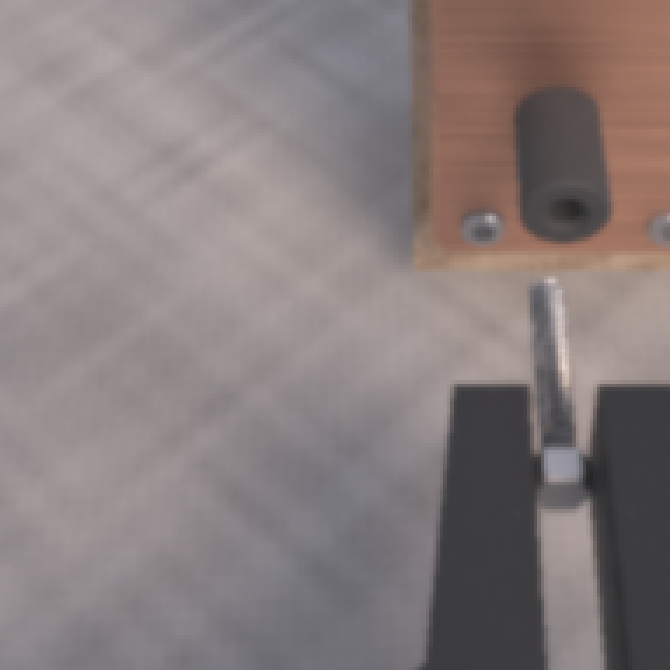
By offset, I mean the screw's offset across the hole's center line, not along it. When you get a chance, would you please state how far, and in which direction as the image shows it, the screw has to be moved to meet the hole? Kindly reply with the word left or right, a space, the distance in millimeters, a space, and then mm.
right 2 mm
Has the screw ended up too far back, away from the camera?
No
